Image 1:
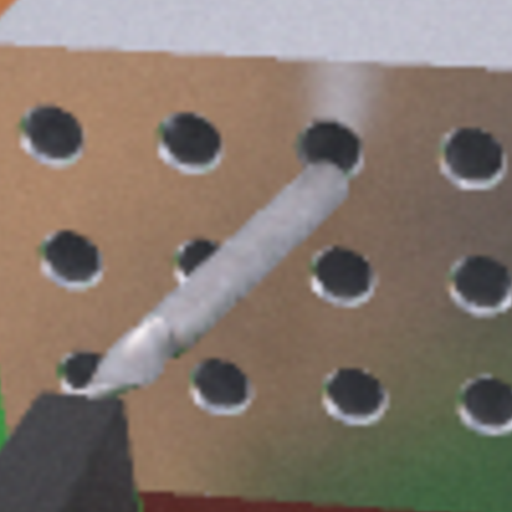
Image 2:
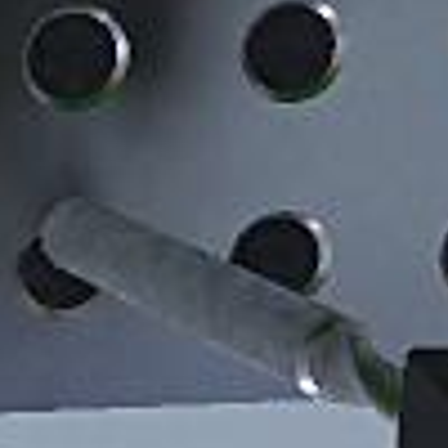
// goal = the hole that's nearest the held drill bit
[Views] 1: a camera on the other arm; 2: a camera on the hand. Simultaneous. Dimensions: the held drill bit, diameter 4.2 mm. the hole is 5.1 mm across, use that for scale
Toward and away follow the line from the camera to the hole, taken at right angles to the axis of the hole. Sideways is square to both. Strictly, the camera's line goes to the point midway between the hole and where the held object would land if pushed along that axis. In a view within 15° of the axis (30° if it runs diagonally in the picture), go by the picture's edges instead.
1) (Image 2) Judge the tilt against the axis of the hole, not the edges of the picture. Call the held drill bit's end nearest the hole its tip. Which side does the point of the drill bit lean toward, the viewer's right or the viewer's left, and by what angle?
The viewer's left, 14°

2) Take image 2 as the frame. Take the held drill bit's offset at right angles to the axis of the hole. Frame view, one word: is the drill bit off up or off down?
up

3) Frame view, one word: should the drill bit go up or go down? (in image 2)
down

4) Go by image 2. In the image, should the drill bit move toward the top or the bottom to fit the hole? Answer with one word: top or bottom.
bottom

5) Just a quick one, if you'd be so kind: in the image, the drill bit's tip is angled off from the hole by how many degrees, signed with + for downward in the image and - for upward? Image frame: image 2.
+2°

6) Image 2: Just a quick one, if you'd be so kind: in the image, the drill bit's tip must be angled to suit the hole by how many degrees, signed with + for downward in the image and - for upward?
-2°

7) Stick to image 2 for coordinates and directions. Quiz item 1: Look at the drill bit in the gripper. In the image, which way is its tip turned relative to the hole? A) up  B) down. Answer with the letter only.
B
